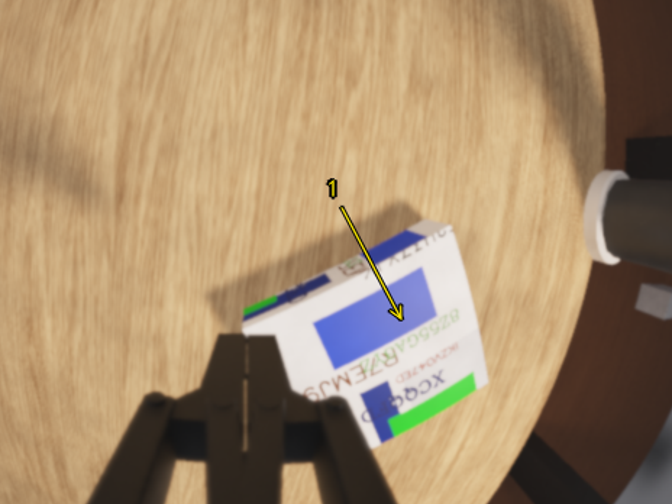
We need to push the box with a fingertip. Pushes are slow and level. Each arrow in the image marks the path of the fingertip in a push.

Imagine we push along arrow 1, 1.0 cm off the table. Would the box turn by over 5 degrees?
Yes
